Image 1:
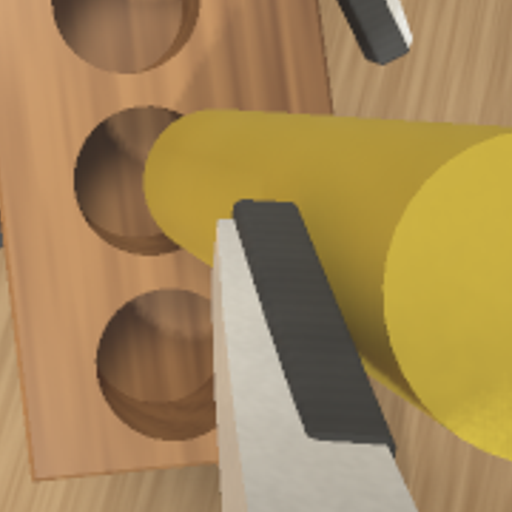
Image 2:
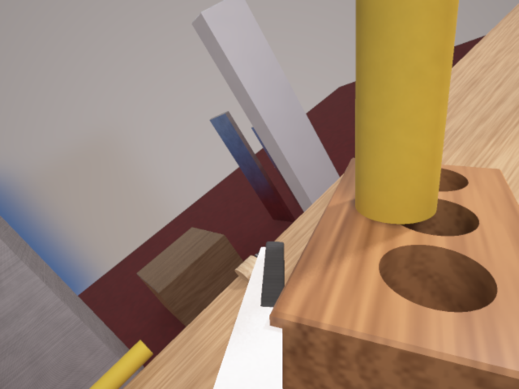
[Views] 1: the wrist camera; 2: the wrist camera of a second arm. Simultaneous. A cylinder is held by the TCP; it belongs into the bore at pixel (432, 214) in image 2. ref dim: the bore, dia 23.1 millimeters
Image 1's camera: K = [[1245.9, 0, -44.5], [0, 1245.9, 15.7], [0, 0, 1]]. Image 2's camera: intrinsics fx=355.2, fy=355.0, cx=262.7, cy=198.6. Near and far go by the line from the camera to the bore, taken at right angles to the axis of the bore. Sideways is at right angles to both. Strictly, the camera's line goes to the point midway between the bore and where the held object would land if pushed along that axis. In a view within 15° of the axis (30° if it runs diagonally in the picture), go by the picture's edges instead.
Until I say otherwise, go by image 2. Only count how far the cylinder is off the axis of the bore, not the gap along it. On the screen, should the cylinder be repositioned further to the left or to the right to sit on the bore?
It should be repositioned further to the right.

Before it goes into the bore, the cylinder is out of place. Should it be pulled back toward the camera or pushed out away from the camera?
Pulled back

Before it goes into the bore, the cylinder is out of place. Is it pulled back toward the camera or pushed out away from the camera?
Pushed out

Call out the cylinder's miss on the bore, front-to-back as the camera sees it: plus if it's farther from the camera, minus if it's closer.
+1 mm

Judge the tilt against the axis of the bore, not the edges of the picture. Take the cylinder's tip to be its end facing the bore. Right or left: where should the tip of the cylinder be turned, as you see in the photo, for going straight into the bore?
left

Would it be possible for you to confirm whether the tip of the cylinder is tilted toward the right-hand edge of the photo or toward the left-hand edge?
It is tilted toward the right-hand edge.
